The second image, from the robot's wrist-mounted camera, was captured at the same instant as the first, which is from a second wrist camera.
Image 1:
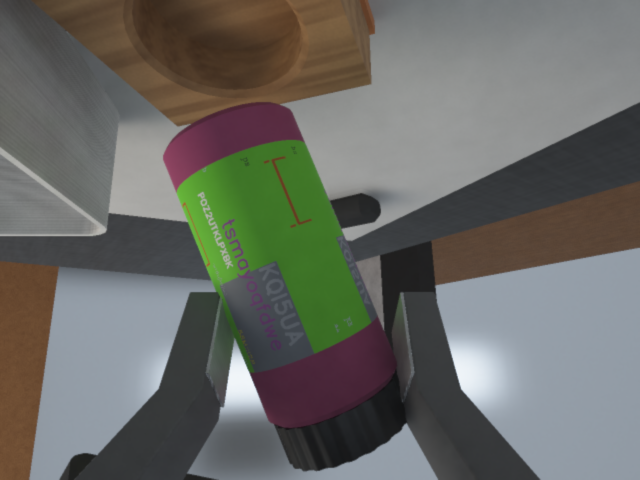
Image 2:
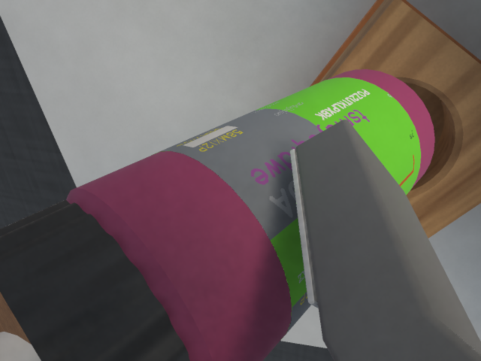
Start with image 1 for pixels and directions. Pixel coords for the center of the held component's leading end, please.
(227, 133)
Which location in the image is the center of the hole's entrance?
(219, 42)
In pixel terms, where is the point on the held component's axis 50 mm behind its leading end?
(288, 281)
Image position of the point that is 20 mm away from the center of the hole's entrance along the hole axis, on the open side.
(214, 99)
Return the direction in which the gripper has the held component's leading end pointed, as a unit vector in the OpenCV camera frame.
[-0.39, -0.92, 0.04]
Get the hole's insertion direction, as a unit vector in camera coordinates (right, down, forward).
[0.00, -0.94, 0.33]
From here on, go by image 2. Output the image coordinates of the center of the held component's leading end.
(364, 135)
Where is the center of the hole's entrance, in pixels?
(384, 146)
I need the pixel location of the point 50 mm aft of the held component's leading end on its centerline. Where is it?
(266, 206)
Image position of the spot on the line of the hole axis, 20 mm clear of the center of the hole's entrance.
(389, 170)
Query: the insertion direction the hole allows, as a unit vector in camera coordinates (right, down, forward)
[0.26, -0.50, 0.83]
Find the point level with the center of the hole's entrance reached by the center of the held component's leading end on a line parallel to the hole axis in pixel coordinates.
(362, 113)
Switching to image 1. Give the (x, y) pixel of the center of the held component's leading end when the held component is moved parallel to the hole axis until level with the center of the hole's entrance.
(232, 78)
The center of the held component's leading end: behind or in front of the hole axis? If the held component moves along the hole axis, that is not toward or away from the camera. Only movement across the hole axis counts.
behind
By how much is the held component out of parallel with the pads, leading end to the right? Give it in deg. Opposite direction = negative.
-23
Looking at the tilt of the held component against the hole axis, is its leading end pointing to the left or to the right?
left
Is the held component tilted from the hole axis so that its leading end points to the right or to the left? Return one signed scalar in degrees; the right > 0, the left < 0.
-26
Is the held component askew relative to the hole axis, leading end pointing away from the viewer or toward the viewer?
toward
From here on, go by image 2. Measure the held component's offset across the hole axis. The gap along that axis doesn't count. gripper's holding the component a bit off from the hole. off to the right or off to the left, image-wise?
to the left
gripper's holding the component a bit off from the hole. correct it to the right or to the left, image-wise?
to the right
